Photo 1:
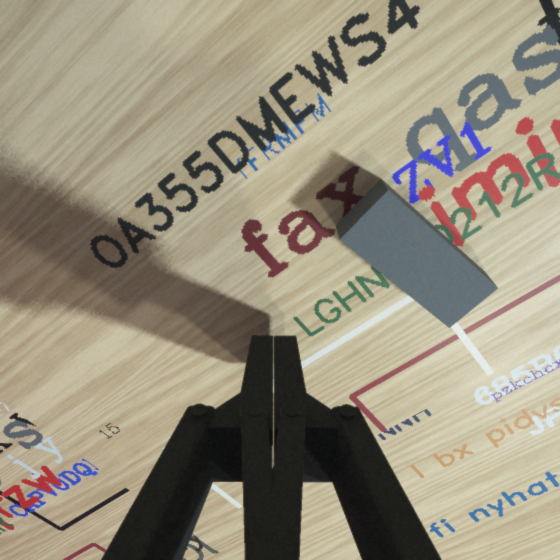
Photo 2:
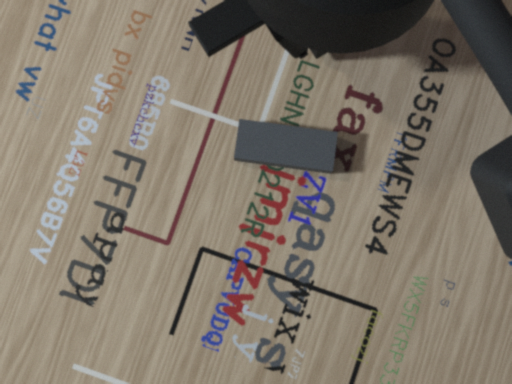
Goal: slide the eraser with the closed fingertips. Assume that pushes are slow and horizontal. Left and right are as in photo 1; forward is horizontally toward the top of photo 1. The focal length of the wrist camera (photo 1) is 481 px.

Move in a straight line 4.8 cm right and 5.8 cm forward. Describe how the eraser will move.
It slides, and turns clockwise by about 50° (seen from above).

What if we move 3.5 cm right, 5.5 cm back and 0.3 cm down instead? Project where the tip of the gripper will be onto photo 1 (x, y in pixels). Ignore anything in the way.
(358, 460)

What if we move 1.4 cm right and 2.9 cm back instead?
(309, 421)
